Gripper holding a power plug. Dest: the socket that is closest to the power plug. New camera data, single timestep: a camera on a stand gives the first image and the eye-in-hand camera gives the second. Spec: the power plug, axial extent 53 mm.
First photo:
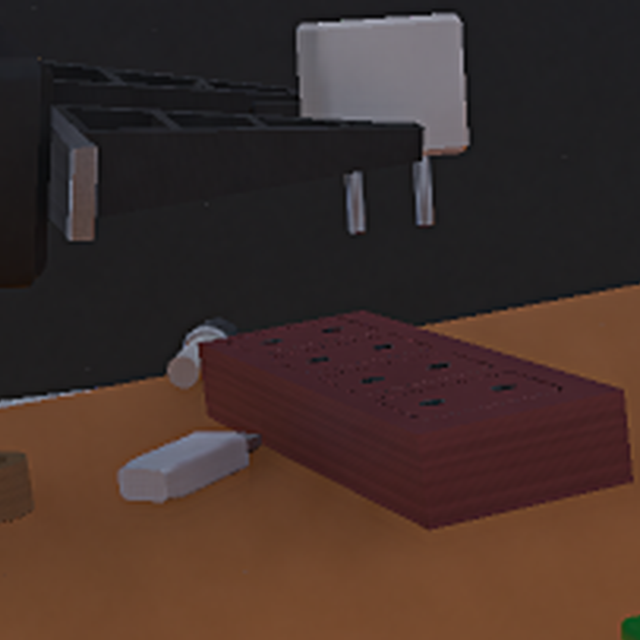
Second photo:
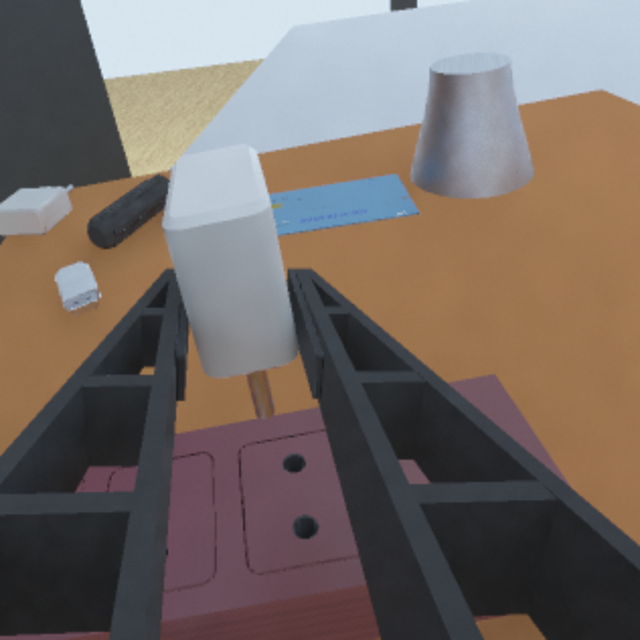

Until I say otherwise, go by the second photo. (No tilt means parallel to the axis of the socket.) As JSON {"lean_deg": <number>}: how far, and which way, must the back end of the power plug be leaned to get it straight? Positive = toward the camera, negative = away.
{"lean_deg": 4}

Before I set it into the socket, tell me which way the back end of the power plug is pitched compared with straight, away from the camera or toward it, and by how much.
Away from the camera by 4°

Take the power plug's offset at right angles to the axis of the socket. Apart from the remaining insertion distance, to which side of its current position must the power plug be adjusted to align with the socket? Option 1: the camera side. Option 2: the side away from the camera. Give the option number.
1

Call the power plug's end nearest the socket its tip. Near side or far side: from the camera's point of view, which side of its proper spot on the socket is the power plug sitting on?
Far side

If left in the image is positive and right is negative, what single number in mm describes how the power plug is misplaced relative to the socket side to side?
+3.5 mm

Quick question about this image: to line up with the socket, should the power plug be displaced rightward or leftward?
It should be displaced rightward.

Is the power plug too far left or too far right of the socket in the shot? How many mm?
Left, 3.5 mm
